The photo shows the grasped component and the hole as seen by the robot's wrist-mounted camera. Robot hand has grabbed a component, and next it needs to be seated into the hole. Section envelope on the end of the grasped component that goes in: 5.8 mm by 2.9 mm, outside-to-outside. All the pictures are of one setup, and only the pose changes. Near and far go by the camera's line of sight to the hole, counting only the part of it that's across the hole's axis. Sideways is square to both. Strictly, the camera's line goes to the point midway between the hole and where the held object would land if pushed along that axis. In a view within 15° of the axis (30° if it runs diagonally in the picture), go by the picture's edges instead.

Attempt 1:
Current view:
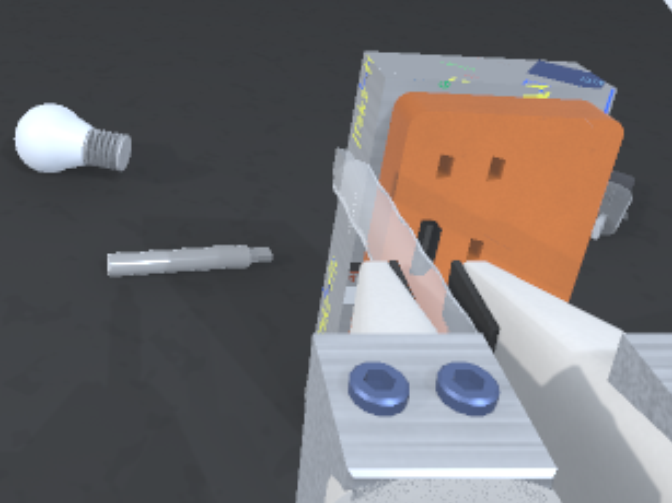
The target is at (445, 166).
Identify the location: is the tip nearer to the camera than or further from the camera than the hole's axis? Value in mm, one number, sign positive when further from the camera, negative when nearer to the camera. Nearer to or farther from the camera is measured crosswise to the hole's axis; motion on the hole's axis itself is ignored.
-16
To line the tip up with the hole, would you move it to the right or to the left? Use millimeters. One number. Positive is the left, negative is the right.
-17

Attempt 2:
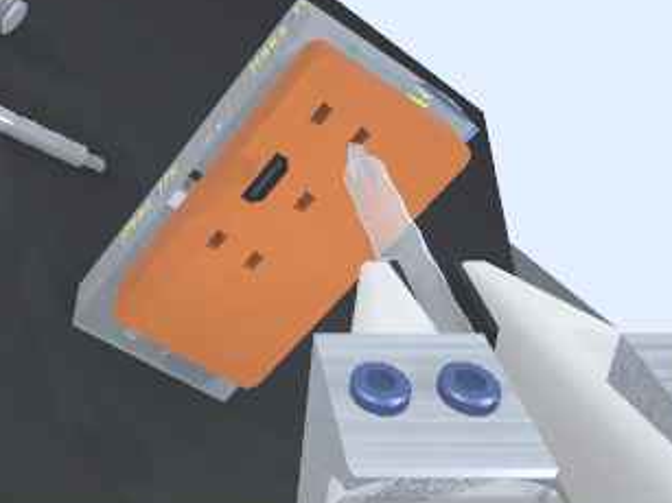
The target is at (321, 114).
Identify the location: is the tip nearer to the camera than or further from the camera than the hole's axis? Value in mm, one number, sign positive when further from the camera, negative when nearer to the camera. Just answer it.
2
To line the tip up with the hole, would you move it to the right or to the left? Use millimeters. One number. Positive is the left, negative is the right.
3
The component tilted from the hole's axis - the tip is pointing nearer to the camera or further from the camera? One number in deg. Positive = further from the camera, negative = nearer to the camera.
0.0

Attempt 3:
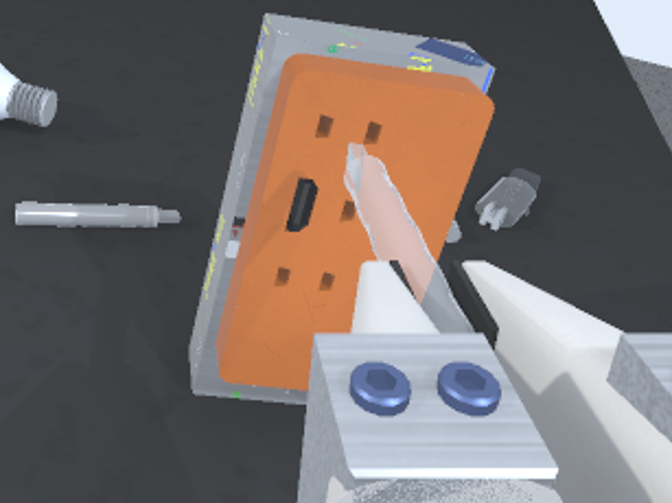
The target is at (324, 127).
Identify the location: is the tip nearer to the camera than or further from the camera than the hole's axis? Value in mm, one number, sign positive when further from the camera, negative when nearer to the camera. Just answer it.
2
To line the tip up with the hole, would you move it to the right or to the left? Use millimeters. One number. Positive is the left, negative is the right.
3
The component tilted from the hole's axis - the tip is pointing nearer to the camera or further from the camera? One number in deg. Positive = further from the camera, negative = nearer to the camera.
1.4

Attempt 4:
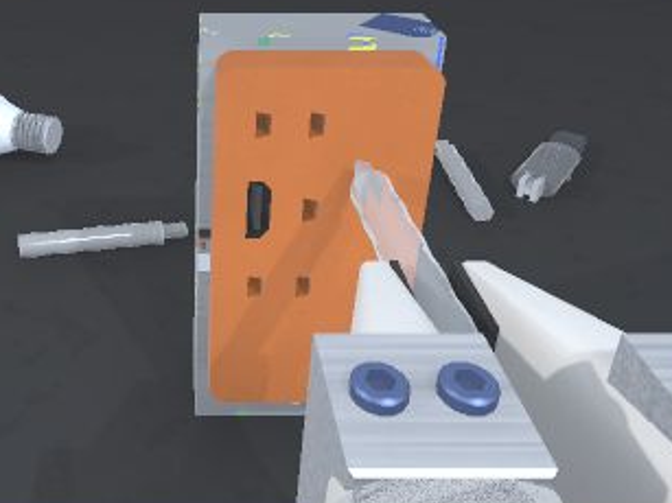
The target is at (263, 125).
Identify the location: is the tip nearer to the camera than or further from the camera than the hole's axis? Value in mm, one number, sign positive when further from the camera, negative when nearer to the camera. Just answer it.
17
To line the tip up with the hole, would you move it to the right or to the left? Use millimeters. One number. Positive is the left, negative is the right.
16
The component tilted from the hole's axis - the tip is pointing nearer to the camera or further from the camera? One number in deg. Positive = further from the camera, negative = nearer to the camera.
5.6

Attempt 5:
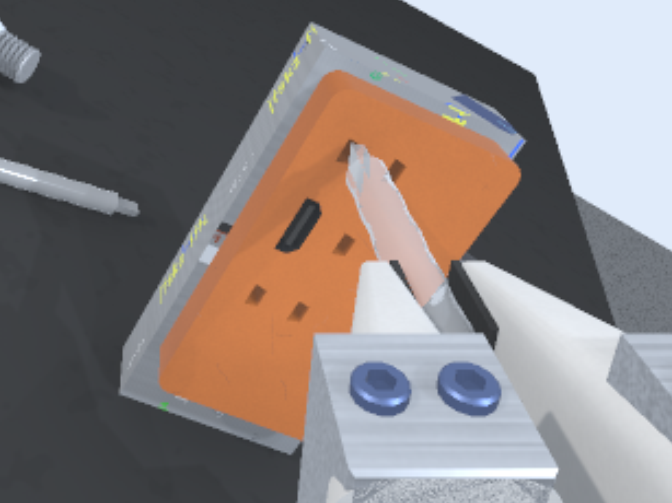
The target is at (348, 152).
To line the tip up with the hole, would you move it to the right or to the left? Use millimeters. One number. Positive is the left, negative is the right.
1
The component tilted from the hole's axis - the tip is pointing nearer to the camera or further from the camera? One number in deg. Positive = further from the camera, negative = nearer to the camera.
0.5

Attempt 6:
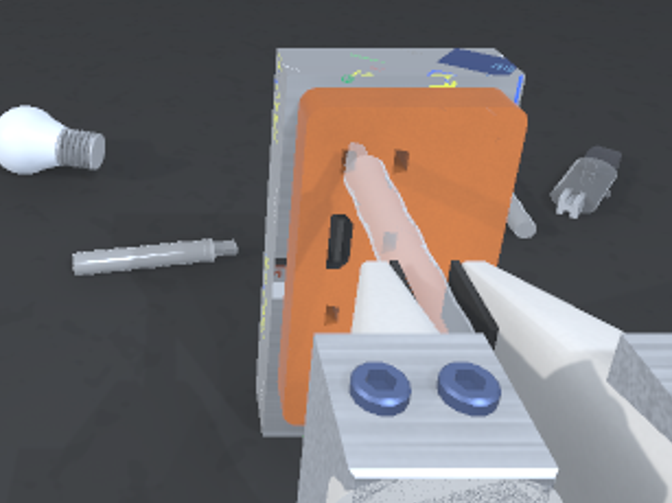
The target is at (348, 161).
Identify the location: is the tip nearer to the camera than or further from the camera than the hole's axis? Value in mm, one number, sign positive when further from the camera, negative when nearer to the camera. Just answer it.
-3
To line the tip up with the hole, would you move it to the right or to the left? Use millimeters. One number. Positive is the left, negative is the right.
2
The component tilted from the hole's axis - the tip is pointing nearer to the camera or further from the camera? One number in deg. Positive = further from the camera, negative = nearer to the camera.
0.0

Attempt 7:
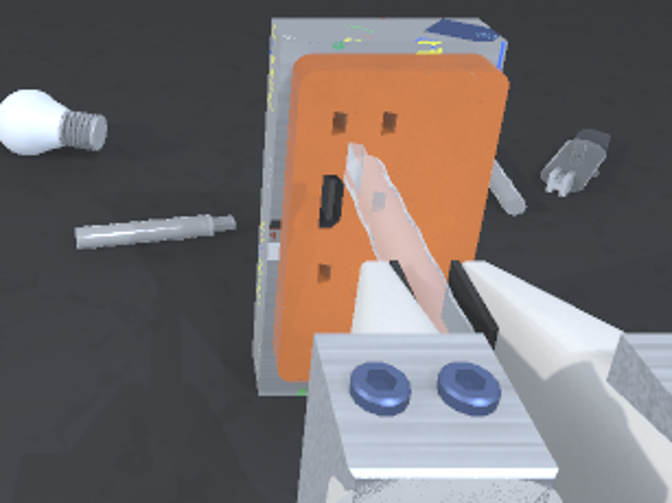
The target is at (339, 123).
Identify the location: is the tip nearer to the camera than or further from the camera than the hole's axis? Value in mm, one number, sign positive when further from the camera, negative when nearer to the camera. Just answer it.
0
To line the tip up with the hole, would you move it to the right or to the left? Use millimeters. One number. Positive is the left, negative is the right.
0
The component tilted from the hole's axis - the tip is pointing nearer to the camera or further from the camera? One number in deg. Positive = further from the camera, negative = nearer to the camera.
0.0

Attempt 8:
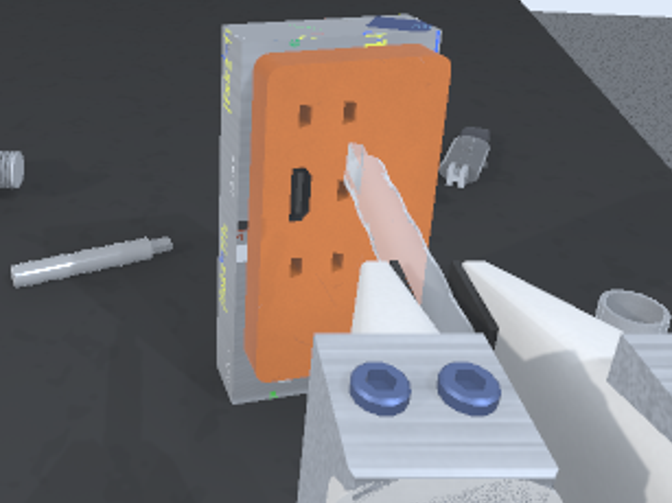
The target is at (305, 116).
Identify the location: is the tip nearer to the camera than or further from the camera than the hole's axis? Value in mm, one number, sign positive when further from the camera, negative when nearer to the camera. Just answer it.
1
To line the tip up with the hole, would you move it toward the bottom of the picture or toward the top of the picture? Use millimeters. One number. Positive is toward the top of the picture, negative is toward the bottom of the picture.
-1
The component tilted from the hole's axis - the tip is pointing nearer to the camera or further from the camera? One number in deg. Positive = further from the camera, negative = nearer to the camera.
5.7
